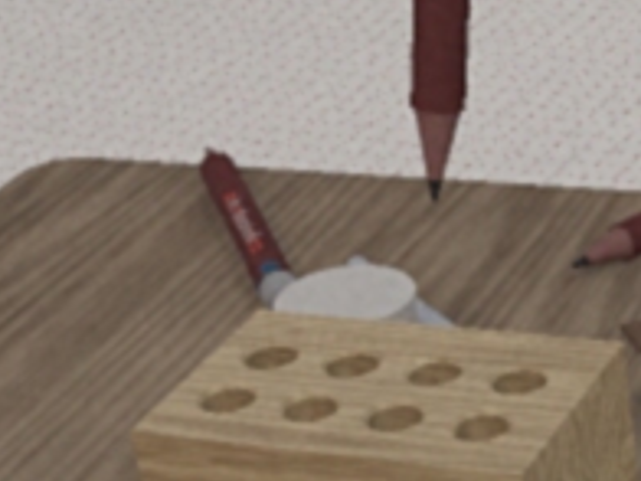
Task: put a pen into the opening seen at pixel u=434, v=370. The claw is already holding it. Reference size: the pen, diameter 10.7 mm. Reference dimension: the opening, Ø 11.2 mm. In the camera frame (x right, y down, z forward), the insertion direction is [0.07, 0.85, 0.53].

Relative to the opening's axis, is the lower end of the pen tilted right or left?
left

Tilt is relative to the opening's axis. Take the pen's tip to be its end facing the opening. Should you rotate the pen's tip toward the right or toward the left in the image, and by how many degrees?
Toward the right, 10°

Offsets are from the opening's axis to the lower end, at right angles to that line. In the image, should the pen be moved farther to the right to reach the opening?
No

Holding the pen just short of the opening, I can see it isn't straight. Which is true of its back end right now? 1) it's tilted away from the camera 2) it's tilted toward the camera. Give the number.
1

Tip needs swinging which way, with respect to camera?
Away from the camera.

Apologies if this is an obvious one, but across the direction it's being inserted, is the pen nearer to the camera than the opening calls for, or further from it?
nearer
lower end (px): x=434, y=201
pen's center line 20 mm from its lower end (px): x=438, y=97
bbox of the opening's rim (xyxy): [407, 357, 461, 383]
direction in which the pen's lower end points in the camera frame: [-0.08, 0.93, 0.37]
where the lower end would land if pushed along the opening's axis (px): x=463, y=397
